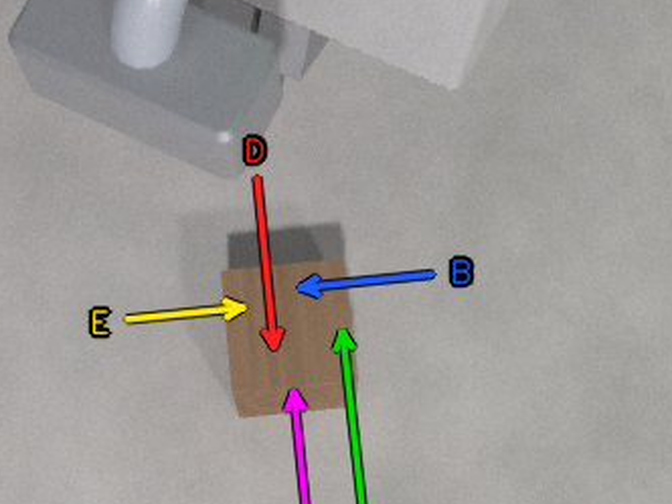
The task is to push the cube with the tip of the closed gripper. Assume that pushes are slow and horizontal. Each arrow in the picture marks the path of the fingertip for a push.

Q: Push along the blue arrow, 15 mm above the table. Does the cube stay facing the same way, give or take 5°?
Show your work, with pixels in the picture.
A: The push goes from (431, 274) to (301, 287).
In the picture, it goes mostly left.
The center of mass is at (290, 340).
The push's line passes above the center of mass.
Pushing left, above the center of mass, turns it counterclockwise.
Answer: No
